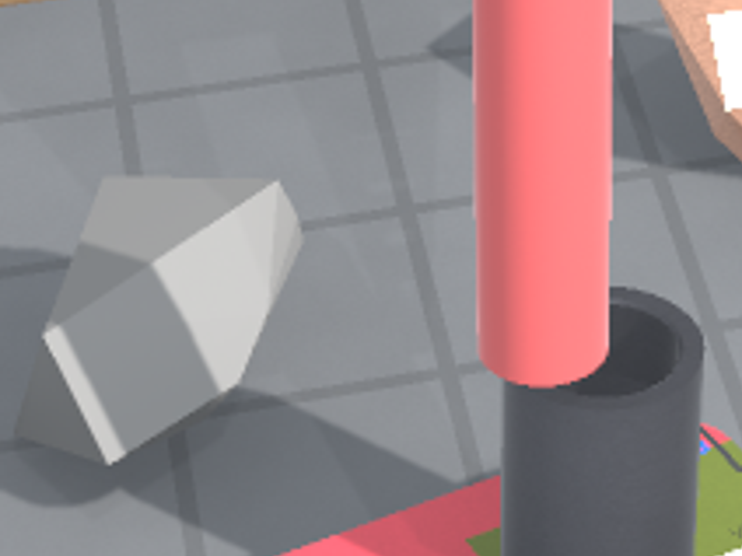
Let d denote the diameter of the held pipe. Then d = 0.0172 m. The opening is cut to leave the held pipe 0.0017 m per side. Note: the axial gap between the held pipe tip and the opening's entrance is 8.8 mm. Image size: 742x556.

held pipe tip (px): (542, 345)
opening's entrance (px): (603, 346)
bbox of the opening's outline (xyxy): [528, 300, 679, 393]
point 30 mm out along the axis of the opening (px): (608, 167)
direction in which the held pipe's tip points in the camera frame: [-0.08, 0.83, 0.55]
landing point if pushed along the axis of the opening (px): (542, 397)
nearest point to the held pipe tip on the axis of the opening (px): (605, 295)
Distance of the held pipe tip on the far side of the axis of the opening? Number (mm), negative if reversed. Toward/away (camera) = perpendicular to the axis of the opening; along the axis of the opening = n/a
-11.0
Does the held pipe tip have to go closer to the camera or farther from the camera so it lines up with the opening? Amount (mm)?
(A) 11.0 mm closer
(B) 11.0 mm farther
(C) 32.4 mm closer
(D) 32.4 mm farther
B
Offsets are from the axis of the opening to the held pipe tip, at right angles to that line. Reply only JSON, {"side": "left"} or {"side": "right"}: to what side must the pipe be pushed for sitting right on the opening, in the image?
{"side": "right"}
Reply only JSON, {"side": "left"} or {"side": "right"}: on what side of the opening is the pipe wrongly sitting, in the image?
{"side": "left"}
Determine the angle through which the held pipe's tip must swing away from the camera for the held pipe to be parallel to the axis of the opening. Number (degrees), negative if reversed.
0.3
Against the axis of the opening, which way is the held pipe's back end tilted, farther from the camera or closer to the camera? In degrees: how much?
0.3° farther
